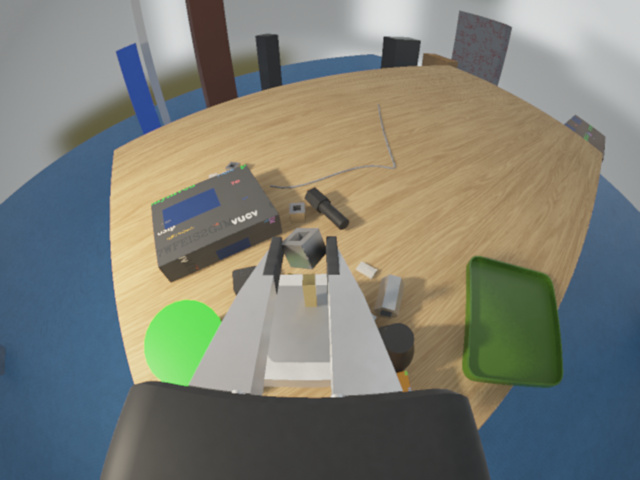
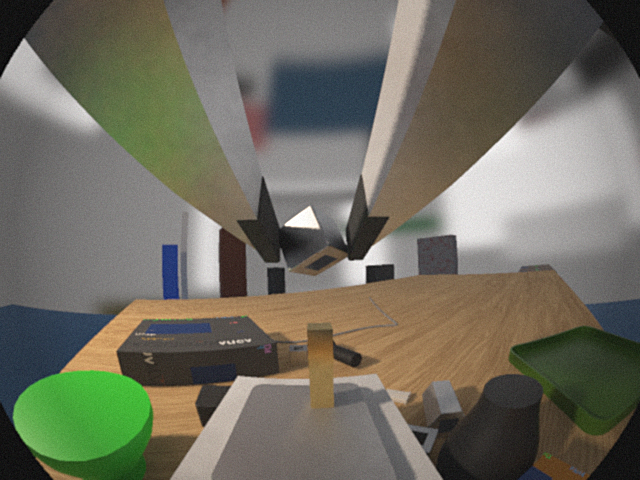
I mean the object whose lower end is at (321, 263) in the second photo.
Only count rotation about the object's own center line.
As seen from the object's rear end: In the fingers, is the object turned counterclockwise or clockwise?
clockwise

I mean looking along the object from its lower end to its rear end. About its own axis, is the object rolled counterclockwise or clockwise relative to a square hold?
counterclockwise

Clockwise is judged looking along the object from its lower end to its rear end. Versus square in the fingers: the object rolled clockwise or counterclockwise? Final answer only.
counterclockwise

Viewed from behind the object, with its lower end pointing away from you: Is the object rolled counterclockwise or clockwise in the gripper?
clockwise
